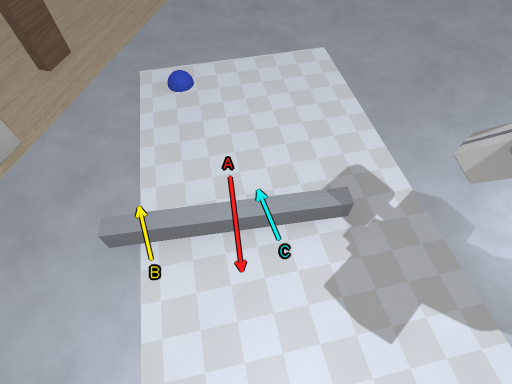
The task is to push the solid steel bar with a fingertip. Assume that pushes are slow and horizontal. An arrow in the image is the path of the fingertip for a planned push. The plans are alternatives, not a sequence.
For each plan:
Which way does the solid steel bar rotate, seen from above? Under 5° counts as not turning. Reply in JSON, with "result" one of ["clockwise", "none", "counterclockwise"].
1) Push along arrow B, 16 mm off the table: {"result": "clockwise"}
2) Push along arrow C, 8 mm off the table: {"result": "counterclockwise"}
